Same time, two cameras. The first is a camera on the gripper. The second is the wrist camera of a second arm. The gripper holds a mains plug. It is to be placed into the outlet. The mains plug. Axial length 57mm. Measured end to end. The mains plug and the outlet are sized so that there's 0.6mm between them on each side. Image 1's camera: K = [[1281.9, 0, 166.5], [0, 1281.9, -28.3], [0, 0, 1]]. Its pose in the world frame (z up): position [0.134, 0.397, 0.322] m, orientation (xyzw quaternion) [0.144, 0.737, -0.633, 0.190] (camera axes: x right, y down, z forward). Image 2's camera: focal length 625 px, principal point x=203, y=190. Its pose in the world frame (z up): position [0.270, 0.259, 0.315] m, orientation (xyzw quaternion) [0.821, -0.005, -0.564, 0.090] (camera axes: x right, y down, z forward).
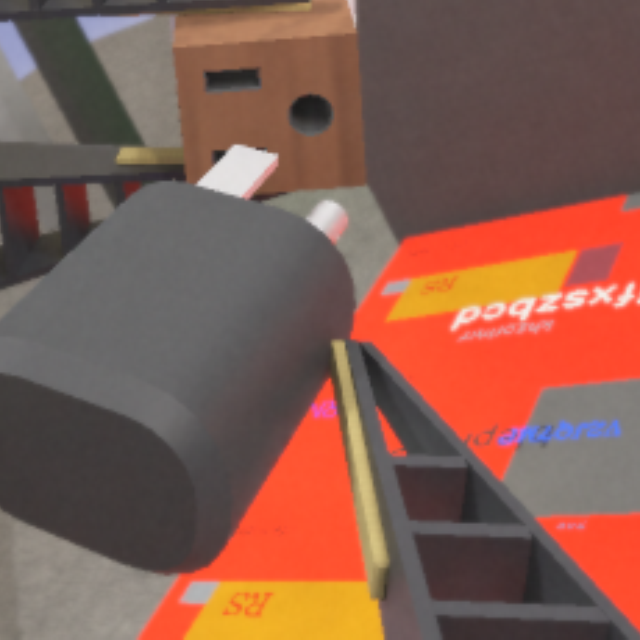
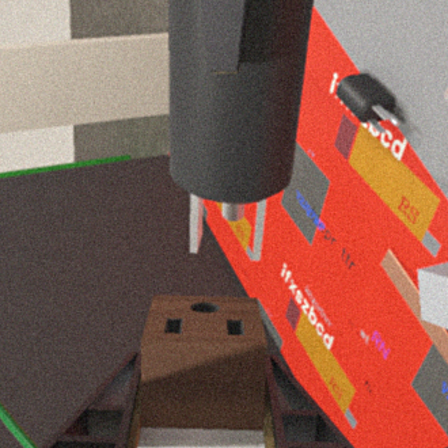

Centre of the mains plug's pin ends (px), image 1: x=290, y=204
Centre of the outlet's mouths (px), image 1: x=270, y=117
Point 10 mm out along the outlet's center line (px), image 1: x=273, y=146
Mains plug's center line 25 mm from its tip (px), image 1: x=211, y=300
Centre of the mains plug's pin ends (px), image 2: x=229, y=232
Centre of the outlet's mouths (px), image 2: x=204, y=317
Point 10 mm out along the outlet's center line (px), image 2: x=205, y=272
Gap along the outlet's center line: 18.3 mm
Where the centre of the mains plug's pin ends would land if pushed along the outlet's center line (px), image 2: x=227, y=315
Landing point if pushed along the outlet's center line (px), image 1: x=284, y=147
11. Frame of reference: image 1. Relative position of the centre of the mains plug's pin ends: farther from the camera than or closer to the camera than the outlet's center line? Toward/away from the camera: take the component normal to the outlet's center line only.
Farther
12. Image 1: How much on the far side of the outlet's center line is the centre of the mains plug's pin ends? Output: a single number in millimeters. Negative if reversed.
4.9
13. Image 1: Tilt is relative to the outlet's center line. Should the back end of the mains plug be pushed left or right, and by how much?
Right, 25°
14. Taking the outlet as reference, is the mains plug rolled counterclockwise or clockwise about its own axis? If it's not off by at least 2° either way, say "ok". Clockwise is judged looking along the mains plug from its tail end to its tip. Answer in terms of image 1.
Clockwise
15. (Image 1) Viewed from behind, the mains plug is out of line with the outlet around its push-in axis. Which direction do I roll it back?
Counterclockwise
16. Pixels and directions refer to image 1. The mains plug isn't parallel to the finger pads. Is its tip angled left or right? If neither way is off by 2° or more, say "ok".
Right
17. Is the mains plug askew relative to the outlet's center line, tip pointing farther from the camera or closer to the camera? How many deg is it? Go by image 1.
0°
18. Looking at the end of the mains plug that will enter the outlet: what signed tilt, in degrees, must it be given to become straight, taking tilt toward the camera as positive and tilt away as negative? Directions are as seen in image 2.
25°
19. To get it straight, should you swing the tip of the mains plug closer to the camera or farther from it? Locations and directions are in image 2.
closer
